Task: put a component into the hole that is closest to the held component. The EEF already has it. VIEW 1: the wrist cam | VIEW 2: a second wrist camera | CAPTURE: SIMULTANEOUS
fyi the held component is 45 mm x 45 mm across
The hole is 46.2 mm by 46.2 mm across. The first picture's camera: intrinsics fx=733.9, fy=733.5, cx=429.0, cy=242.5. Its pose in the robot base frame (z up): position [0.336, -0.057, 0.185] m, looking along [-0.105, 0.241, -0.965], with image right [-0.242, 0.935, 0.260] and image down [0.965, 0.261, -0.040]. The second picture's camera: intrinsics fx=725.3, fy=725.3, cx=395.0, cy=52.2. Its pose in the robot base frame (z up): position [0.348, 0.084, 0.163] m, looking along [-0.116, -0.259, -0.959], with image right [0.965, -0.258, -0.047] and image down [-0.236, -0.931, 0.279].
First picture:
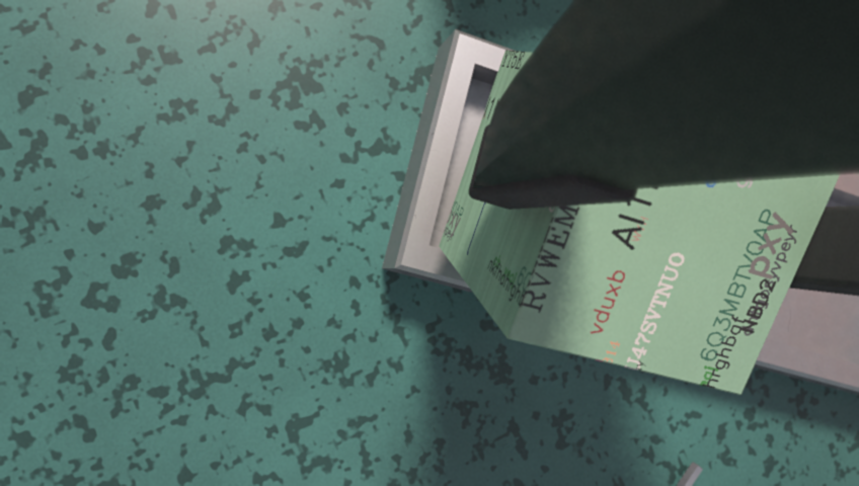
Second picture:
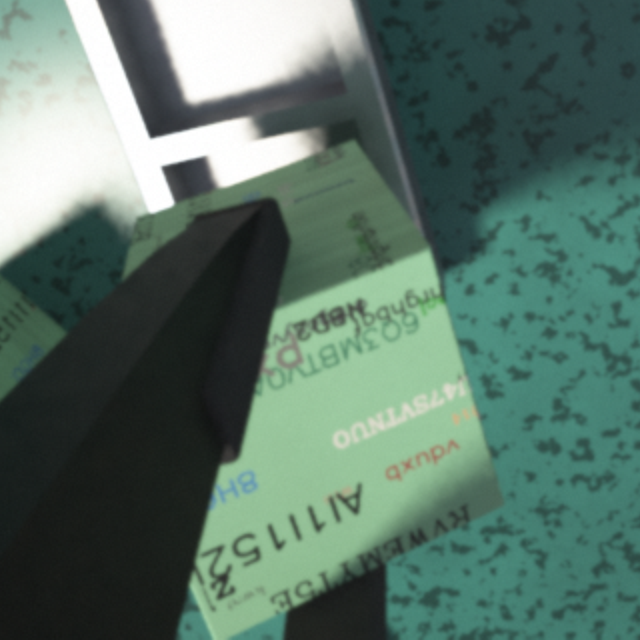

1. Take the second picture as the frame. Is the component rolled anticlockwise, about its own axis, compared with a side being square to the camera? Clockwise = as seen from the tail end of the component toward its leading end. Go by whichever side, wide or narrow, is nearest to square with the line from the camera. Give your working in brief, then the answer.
Across its leading end, its midline runs from (175, 314) to (383, 234)
Square to the camera, that would run from (172, 305) to (385, 243)
So it's rolled about 6° anticlockwise
Answer: yes
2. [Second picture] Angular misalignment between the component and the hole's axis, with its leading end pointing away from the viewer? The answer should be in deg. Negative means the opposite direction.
12
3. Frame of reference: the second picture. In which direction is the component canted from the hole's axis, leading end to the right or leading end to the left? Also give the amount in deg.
14° left
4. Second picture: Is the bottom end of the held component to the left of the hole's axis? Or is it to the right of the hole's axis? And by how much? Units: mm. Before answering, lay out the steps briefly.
Leading end at (282, 273), hole at (286, 232)
Gap along the axis ≈ 15.9 mm
Pushed straight in, it lands at (295, 233)
Its miss has a component of 9.5 px to the right
Scale that way ≈ 4.37 px/mm
Offset = 9.5 / 4.37 = 2.2 mm
Answer: 2.2 mm right
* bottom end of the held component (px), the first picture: (561, 179)
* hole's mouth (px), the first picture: (538, 179)
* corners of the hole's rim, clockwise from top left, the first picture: (474, 63), (638, 119), (599, 292), (428, 245)
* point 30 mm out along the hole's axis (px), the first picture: (596, 162)
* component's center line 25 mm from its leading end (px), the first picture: (607, 203)
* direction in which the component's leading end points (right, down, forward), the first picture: [-0.20, -0.27, 0.94]
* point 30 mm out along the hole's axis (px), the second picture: (255, 314)
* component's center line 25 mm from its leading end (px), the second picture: (297, 338)
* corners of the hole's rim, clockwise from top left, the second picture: (158, 165), (355, 118), (409, 298), (223, 335)
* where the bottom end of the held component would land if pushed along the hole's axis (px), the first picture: (533, 187)
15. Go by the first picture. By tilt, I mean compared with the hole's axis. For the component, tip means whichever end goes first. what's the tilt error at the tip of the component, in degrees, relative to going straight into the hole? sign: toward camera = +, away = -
-9°
